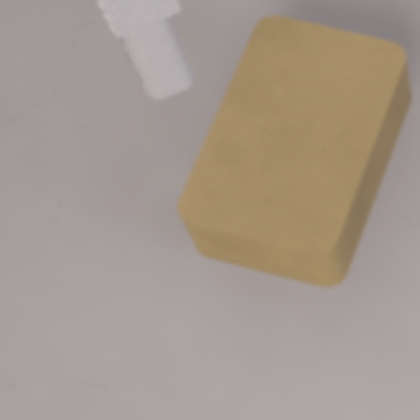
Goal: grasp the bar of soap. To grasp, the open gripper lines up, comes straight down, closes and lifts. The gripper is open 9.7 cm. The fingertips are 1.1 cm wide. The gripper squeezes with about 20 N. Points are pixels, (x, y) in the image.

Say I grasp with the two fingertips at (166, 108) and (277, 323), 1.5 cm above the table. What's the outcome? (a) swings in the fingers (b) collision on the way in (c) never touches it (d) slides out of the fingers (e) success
d
